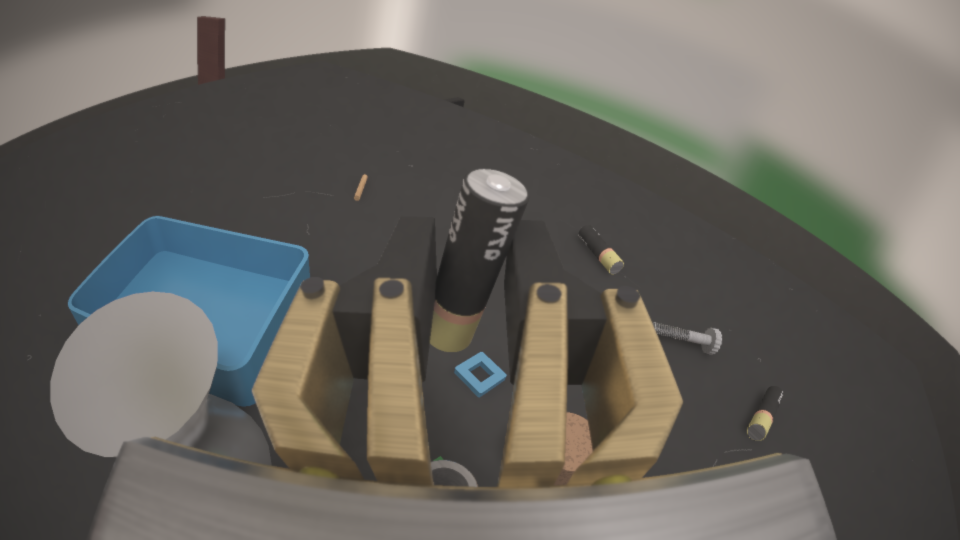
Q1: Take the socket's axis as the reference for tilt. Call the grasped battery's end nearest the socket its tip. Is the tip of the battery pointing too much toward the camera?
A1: No

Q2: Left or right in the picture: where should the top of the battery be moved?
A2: Left

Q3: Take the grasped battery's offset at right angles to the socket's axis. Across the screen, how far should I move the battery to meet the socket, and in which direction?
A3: 12.5 mm to the right

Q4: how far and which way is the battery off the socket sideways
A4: 12.5 mm left

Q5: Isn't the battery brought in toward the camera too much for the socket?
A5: No
